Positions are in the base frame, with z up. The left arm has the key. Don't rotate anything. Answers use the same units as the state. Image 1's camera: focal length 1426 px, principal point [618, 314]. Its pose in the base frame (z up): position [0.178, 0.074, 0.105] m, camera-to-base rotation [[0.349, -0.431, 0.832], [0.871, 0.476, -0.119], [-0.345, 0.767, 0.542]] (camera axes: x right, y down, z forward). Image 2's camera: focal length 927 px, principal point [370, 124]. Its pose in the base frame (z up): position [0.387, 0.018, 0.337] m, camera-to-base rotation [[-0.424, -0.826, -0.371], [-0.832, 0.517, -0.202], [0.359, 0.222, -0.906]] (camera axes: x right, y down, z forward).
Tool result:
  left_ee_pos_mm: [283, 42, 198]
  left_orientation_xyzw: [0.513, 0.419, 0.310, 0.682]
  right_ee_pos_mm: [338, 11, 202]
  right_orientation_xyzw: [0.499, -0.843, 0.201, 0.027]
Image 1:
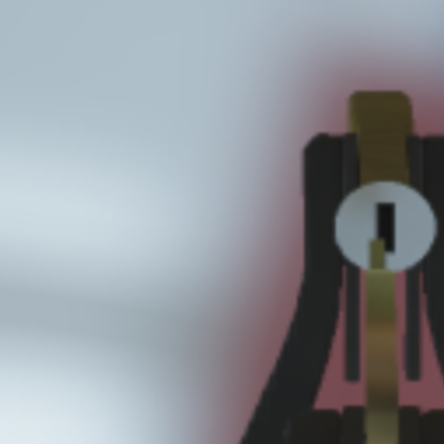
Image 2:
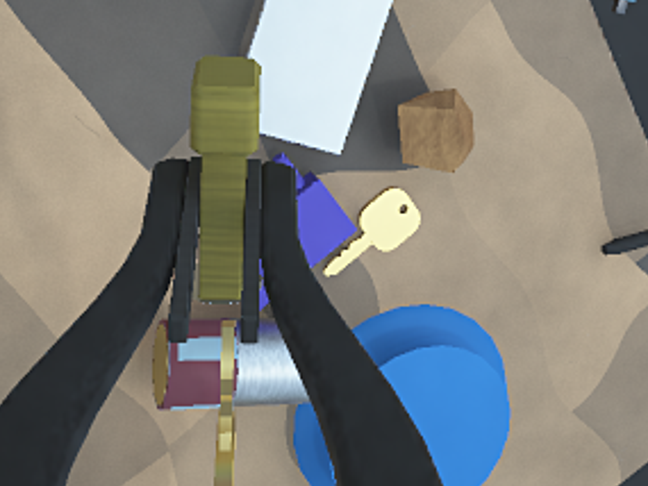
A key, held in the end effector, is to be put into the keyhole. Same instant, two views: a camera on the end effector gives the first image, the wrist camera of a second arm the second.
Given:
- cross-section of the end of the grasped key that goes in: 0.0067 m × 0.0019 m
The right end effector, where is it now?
[338, 11, 202]
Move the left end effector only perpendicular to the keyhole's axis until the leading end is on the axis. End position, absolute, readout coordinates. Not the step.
[284, 43, 198]
